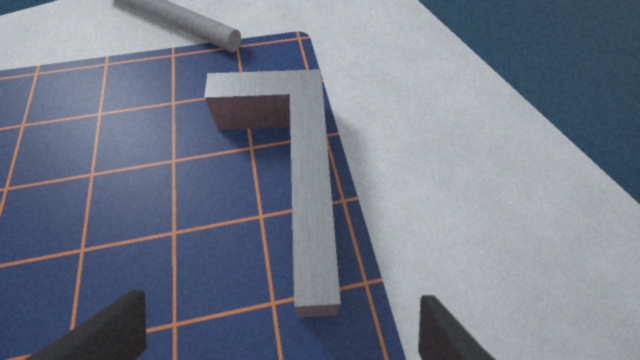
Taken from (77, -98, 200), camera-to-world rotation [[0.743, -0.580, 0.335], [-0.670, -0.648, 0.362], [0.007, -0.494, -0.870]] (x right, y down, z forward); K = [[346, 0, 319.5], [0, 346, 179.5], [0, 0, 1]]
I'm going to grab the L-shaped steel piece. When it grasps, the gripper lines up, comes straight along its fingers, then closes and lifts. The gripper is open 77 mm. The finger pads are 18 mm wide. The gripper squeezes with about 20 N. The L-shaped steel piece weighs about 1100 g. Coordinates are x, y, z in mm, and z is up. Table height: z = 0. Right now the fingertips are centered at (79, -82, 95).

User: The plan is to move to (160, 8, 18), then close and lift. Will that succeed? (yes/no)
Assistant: yes

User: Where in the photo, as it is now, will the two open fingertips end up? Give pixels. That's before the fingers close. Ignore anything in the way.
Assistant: (243, 137) and (361, 139)

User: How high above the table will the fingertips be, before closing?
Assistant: 18 mm

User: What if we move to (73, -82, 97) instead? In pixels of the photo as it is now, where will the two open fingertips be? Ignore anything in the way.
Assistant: (123, 335) and (406, 340)

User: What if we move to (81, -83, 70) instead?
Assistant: (184, 329) and (406, 333)

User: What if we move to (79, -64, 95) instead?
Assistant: (116, 271) and (371, 276)

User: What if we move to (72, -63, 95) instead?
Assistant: (91, 285) and (352, 289)

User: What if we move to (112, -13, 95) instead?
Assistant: (136, 115) and (335, 119)

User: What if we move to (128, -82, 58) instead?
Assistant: (288, 250) and (470, 253)

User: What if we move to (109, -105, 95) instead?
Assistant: (279, 307) and (547, 312)
